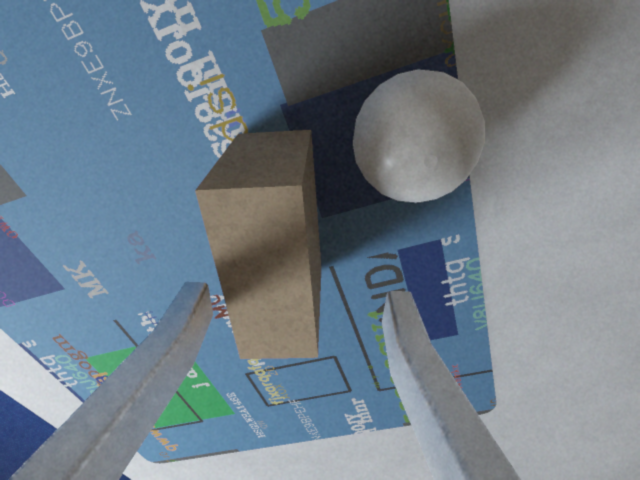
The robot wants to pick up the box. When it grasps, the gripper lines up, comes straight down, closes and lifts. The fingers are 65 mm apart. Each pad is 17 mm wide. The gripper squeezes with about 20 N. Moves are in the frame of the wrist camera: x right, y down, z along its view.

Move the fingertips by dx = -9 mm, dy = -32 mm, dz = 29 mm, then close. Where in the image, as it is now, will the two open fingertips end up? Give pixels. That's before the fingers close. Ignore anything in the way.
(211, 220) and (354, 226)

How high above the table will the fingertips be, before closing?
23 mm

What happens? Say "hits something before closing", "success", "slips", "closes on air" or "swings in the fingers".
success
